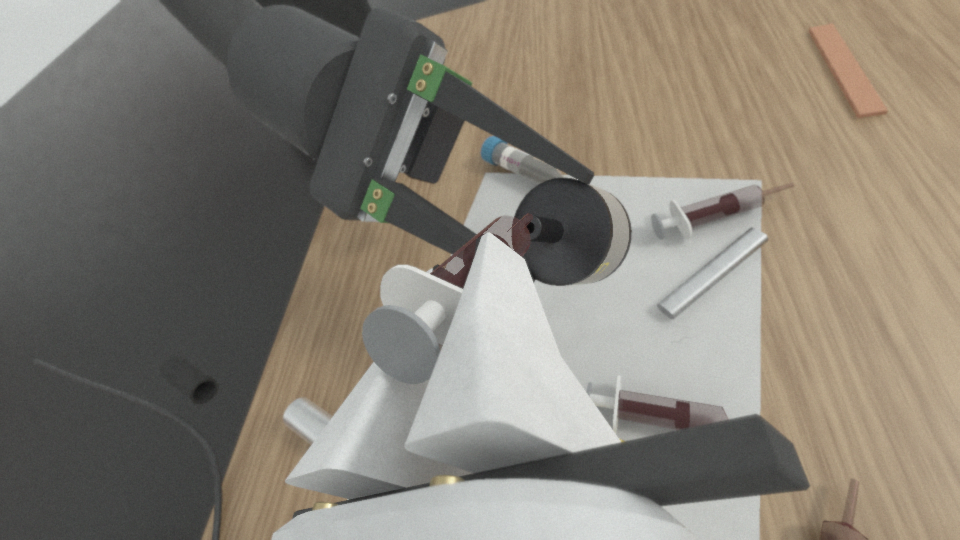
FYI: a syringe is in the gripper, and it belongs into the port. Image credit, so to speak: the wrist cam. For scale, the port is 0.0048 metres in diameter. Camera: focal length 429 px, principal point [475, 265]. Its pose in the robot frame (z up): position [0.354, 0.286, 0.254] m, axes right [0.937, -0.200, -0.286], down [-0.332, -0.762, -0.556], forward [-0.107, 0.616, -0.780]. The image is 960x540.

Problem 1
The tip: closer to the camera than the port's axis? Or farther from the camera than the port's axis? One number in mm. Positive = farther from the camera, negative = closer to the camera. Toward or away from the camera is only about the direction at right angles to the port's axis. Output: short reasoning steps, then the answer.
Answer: Tip at [529, 217], port at [529, 227]
Gap along the axis ≈ 8.0 mm
Pushed straight in, it lands at [539, 218]
Its miss has a component of 8.6 px closer to the camera
Scale that way ≈ 2.23 px/mm
Offset = 8.6 / 2.23 = 3.9 mm
=> -3.9
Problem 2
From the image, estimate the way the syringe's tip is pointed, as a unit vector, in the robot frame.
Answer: [0.43, 0.73, -0.53]
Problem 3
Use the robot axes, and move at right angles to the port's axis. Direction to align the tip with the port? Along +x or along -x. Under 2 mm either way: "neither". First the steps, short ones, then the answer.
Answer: Move down in the image ≈ 4.1 mm, along [-0.49, -0.64, -0.59]
Move farther from the camera ≈ 3.8 mm, along [-0.73, 0.67, -0.13]
x: 4.1 × -0.49 + 3.8 × -0.73 = -4.8 mm
=> -x
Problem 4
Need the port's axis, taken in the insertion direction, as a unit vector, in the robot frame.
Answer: [0.48, 0.37, -0.80]
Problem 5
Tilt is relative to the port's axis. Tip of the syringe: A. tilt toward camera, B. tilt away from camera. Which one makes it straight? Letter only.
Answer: A
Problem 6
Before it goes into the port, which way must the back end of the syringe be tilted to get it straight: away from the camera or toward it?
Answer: The back end must be tilted 15° away from the camera.
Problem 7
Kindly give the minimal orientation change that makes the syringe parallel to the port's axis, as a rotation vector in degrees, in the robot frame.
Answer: [-23, 5, -11]
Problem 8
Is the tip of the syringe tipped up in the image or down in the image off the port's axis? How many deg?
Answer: Up, 21 deg
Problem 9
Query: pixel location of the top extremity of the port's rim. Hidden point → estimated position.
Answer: [530, 221]
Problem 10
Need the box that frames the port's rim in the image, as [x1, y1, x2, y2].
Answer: [524, 221, 534, 233]
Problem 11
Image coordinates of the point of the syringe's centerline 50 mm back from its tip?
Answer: [473, 272]
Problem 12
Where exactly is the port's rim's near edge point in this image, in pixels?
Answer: [534, 228]
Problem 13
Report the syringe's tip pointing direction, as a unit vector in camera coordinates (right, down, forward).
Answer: [0.41, -0.40, 0.82]
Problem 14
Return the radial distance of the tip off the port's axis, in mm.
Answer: 5.6 mm
